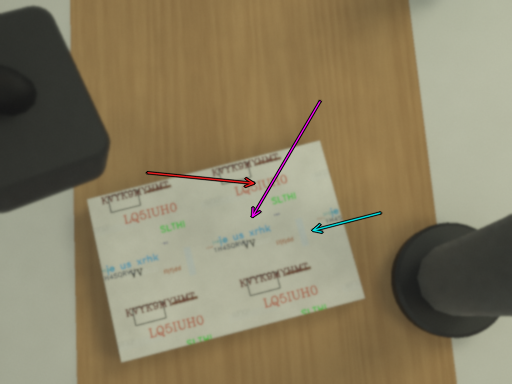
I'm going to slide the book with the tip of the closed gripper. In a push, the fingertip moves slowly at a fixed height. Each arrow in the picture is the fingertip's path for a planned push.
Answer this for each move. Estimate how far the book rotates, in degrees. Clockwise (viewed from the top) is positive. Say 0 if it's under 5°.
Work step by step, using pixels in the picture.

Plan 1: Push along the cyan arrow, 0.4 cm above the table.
Center of mass: (224, 249)
Path: (380, 213) to (313, 230)
Looking along the push, its line passes 0.2 cm left of the center of mass.
That leaves almost no lever to turn it.
Answer: 0
